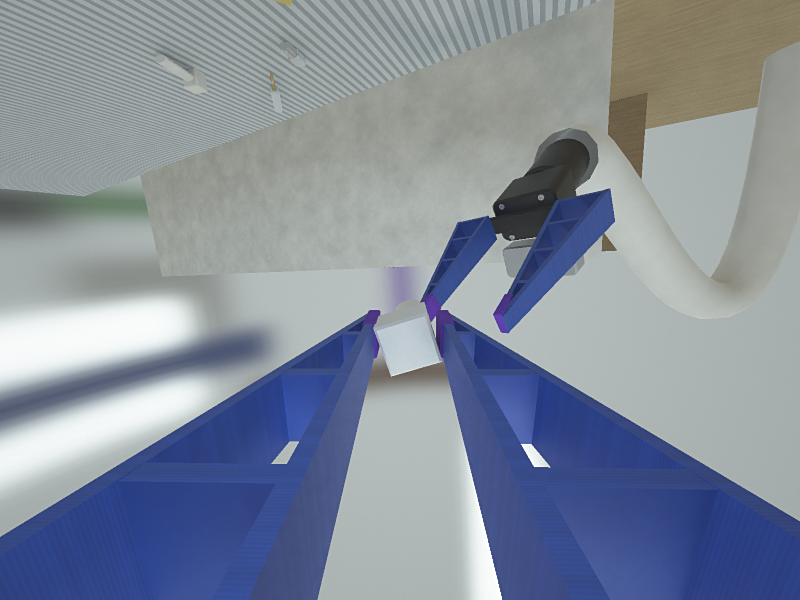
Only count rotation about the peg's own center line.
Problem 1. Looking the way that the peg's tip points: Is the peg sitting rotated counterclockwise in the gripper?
Yes
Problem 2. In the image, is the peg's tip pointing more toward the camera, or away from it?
Away
